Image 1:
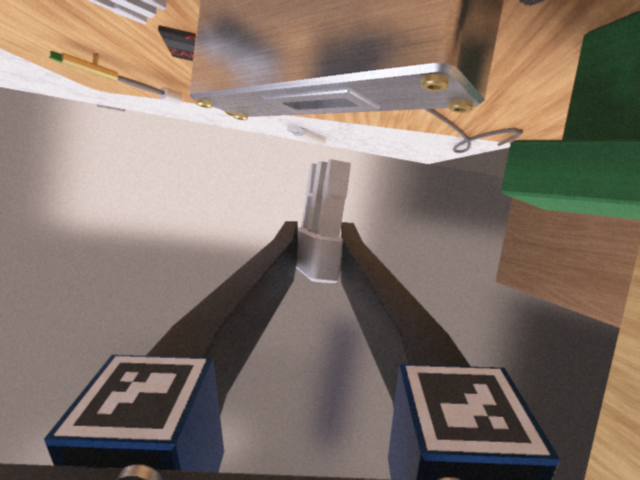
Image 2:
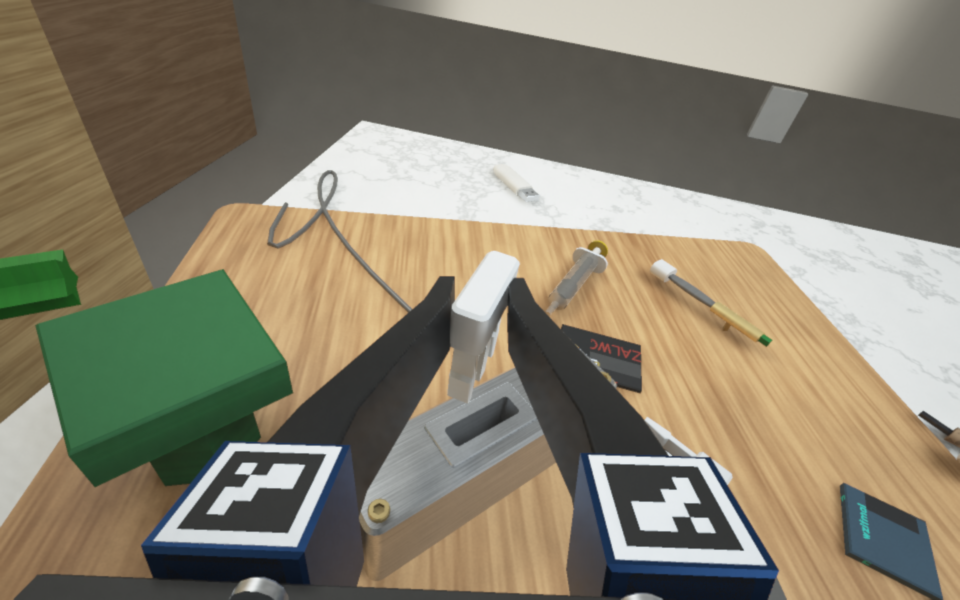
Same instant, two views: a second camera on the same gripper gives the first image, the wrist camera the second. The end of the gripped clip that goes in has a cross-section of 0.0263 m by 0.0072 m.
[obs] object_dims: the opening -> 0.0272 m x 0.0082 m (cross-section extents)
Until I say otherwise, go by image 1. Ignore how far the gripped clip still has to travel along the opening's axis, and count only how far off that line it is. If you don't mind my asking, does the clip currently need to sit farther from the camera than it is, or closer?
closer
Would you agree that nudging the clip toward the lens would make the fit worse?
No
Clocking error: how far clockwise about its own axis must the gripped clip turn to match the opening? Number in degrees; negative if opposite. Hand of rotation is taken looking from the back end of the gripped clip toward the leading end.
33
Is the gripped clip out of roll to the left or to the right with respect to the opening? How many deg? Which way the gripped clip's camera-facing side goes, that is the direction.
left, 33°
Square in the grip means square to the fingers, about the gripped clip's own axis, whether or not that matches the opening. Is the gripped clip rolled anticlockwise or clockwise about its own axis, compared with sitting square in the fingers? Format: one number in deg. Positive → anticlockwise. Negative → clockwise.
-19
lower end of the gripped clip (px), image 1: [329, 163]
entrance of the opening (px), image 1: [318, 104]
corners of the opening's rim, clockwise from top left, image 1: [280, 102], [344, 98], [359, 106], [296, 109]
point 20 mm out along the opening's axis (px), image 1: [309, 165]
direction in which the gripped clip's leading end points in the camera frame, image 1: [0.15, -0.98, -0.09]
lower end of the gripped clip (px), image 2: [471, 372]
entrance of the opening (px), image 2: [483, 420]
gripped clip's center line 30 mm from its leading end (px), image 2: [484, 304]
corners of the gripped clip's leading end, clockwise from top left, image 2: [474, 345], [493, 352], [468, 404], [446, 395]
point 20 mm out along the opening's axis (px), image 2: [491, 383]
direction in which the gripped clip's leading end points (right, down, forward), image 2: [-0.13, 0.75, 0.65]
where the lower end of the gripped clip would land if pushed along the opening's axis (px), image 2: [465, 405]
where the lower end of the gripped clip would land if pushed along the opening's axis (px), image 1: [337, 111]
